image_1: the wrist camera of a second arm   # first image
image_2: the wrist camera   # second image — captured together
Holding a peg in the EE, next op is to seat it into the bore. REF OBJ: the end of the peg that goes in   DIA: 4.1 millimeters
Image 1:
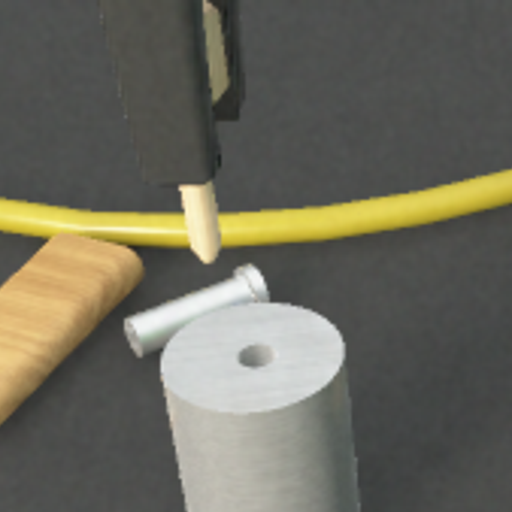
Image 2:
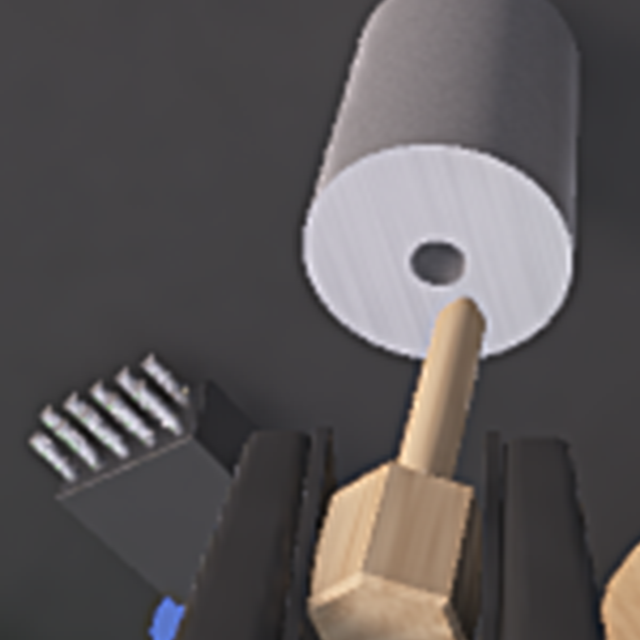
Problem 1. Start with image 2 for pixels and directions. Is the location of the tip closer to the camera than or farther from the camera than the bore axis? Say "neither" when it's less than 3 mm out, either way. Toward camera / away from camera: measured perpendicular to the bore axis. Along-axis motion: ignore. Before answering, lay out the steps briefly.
Image 2: tip at (466, 303), bore at (438, 263)
Image 1: tip at (208, 258), bore at (256, 355)
Let g be the gap along the axis, d the offset away from image 2's camera, and s the offset to the right in image 2
s ≈ 2.9 mm
In image 2 it looks 2.8 mm out along the axis: 0.62 g + 0.79 d - 0.01 s = 2.8
In image 1 it looks 12.8 mm out along the axis: 0.82 g - 0.21 d + 0.53 s = 12.8
Solving: g = 12.2 mm, d = -6.0 mm
Answer: closer

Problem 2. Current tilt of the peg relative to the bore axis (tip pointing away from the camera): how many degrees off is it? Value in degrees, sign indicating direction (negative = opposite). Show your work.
If it were straight, the peg would be seen about 40° from end-on
It's seen about 41° from end-on
Its back end leans 41 - 40 = 1° farther from the camera, so its tip points closer to the camera
Answer: -1

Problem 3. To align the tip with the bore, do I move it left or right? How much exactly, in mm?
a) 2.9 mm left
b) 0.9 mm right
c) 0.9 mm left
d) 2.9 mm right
a

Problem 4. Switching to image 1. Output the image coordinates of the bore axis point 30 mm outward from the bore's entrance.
(227, 146)

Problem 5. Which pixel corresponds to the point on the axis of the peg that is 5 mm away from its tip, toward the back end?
(203, 226)

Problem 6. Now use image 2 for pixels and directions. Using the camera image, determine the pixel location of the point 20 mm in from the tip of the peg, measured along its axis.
(423, 480)

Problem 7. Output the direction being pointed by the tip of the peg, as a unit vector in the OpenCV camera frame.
[0.18, -0.61, 0.77]

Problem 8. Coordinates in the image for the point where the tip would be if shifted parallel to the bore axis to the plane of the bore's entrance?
(478, 216)

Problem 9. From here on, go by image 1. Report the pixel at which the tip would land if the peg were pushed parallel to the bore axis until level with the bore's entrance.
(221, 338)
